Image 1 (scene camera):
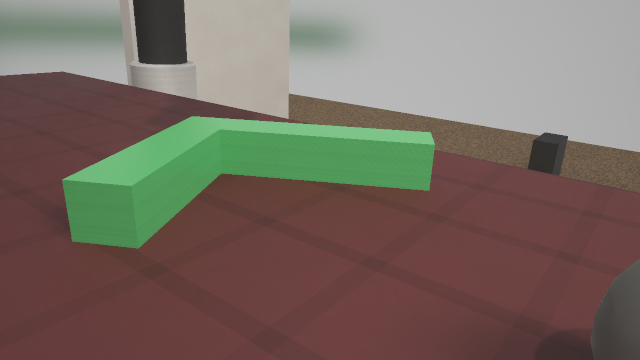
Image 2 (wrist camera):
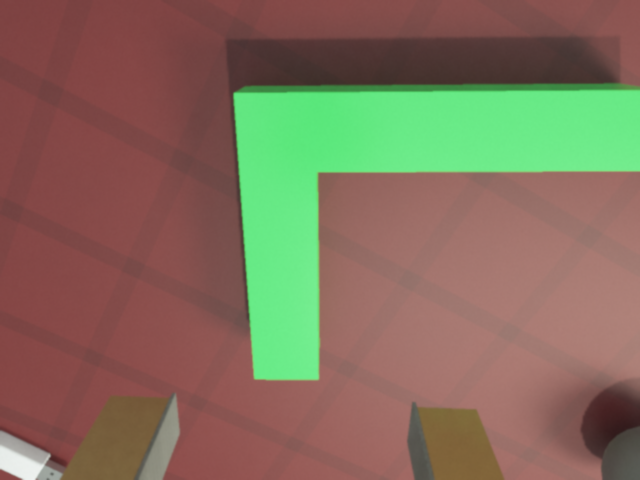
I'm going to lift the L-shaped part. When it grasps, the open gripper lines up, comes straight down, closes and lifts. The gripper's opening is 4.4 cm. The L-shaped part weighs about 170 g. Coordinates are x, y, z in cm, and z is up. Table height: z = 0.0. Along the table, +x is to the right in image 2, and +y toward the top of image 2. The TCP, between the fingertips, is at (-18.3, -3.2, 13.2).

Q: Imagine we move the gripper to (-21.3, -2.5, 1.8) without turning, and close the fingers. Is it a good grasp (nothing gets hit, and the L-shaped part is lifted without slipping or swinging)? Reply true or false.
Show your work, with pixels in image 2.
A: Open fingertips: (182, 197) and (292, 201)
Their height above the table: 1.8 cm
Way in: a finger hits the L-shaped part at (291, 195).
Answer: false

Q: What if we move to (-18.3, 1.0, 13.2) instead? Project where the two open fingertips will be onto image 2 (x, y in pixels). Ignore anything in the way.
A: (149, 207) and (427, 217)
